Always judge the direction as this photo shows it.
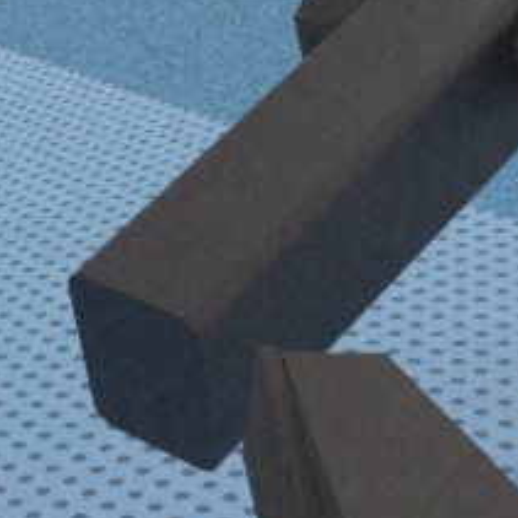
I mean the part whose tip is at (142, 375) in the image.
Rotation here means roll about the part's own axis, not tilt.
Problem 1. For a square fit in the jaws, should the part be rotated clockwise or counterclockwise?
Counterclockwise
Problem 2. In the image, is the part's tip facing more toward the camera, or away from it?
Toward
